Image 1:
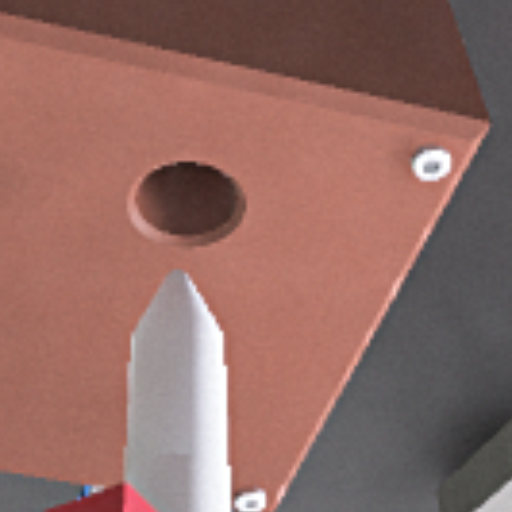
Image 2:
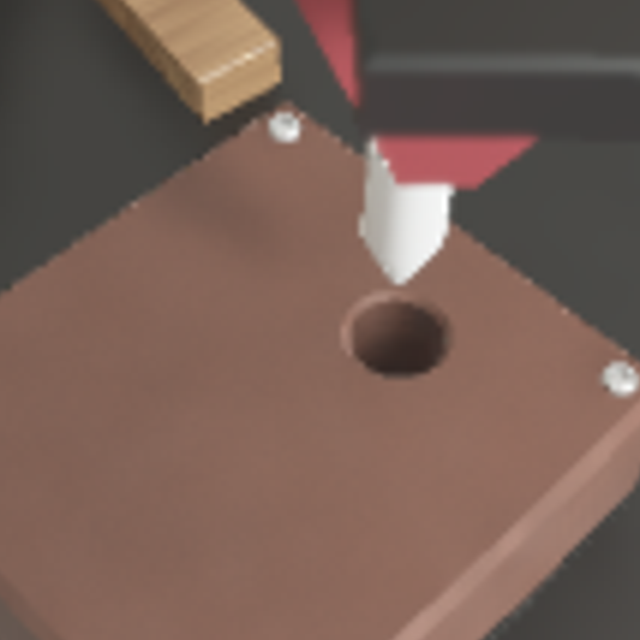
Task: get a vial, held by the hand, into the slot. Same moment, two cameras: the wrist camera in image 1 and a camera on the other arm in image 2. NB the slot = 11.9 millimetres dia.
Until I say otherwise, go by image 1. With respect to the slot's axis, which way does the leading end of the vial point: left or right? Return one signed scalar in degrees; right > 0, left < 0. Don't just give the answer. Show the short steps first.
Leading end at (177, 277)
20 mm back along its center line: (176, 449)
If it were straight, that would be at (176, 448)
The difference has a component of 0.3 px right
At about 10.89 px/mm, that's 0.3 / 10.89 = 0.0 mm
Its rear end leans asin(0.0 / 20) = 0° that way
So: 0
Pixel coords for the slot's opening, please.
(186, 205)
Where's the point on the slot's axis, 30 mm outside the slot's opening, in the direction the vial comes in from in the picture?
(187, 443)
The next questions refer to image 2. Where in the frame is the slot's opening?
(397, 333)
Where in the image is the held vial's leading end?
(397, 275)
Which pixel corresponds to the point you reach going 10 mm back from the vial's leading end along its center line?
(404, 221)
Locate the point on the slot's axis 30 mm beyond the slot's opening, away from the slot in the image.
(417, 172)
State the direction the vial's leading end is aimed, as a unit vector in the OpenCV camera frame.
[-0.02, 0.65, 0.76]
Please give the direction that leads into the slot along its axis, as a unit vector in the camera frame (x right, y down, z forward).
[-0.02, 0.65, 0.76]
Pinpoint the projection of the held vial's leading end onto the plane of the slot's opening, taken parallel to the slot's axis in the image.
(391, 328)
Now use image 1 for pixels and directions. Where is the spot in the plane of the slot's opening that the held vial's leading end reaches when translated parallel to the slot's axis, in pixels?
(177, 203)
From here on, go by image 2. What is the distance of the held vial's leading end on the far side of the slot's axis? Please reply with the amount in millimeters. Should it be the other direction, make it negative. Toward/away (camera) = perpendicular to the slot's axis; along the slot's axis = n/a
+0.7
